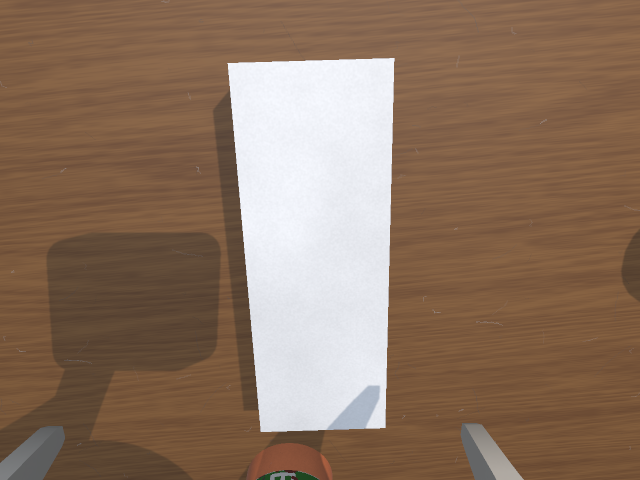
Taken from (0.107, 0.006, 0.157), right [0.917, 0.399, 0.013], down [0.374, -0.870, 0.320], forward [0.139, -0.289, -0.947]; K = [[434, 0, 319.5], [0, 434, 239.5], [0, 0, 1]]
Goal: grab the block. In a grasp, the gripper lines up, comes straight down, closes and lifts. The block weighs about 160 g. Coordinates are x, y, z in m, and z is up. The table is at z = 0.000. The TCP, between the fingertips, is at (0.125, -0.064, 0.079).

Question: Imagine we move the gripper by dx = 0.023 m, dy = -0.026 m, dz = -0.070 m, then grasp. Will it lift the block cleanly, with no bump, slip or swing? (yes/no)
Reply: yes

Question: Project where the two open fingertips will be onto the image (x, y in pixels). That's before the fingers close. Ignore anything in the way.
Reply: (202, 370) and (423, 369)

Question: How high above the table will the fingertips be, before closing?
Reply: 0.009 m

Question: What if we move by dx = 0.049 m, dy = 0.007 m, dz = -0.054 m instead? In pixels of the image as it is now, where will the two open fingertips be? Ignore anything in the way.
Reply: (290, 347) and (541, 345)

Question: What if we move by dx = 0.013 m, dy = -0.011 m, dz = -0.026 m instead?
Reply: (149, 407) and (452, 405)

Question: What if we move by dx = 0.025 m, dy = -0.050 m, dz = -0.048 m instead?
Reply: (172, 457) and (412, 455)

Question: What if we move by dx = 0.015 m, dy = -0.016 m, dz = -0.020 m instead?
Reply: (140, 439) and (455, 437)

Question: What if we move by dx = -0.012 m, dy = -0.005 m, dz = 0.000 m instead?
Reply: (4, 429) and (403, 426)
